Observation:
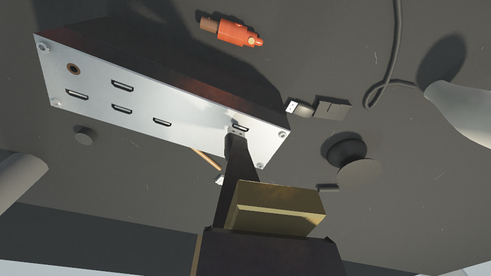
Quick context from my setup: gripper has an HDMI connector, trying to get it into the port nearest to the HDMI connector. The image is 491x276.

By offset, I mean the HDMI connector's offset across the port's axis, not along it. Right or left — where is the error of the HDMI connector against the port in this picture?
Left

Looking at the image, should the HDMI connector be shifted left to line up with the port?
No

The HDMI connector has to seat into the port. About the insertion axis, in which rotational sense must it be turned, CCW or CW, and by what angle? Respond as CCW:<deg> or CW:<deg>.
CCW:6

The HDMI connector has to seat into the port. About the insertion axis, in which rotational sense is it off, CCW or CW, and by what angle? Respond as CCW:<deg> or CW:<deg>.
CW:6
